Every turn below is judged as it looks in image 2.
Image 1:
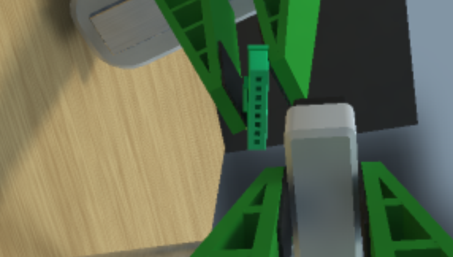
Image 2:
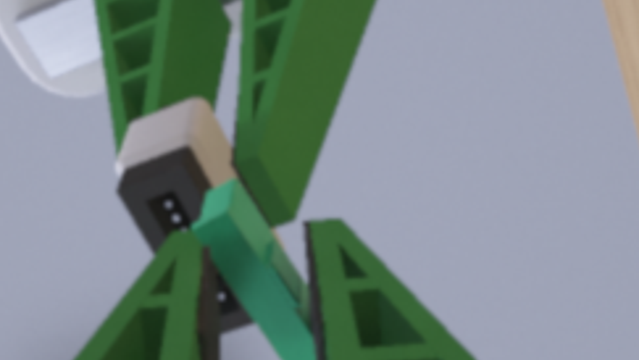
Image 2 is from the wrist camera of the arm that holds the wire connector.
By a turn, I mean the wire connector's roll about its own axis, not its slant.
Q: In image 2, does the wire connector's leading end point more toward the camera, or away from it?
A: away

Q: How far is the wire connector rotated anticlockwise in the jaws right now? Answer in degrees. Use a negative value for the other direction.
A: 27

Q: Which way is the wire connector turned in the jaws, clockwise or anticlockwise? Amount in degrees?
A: 27 degrees anticlockwise
